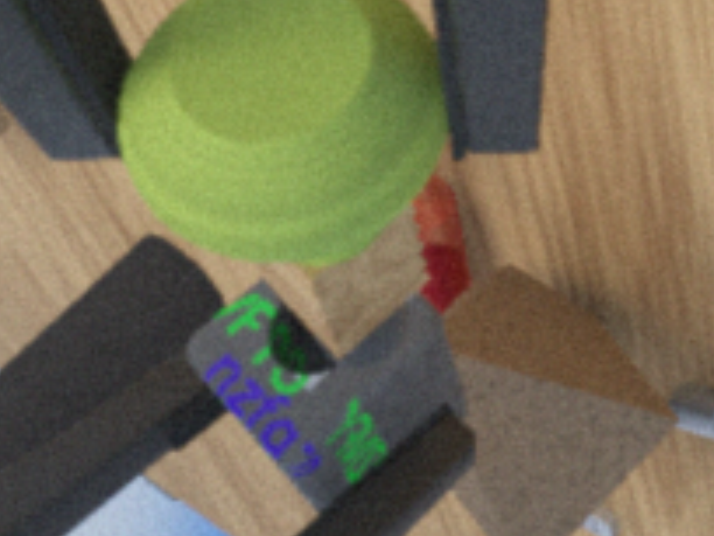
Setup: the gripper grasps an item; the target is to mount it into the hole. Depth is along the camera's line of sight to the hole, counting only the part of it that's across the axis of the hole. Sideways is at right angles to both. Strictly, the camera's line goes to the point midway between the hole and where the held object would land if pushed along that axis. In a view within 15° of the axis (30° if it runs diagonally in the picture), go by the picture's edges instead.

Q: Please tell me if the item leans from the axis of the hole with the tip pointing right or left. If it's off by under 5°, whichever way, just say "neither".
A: neither
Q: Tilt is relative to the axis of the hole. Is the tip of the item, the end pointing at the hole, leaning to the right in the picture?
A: No
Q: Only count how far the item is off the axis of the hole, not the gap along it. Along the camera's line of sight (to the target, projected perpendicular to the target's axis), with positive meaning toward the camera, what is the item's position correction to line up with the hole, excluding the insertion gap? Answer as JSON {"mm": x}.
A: {"mm": -7.3}
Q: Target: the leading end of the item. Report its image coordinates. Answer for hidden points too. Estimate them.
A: (362, 325)
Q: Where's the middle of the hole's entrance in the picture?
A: (313, 330)
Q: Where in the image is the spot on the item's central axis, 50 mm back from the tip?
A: (287, 104)
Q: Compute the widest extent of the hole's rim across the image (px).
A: 97 px
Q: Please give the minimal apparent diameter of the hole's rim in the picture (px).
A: 84 px
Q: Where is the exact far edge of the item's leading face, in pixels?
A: (344, 290)
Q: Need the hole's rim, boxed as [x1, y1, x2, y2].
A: [267, 286, 359, 375]
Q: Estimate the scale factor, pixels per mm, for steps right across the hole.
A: 8.1
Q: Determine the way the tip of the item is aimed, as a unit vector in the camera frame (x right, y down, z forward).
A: [-0.01, 0.57, 0.82]
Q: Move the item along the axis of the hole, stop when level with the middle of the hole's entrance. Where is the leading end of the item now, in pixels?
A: (376, 355)
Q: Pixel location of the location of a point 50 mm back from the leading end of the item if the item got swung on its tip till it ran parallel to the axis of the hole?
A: (263, 108)
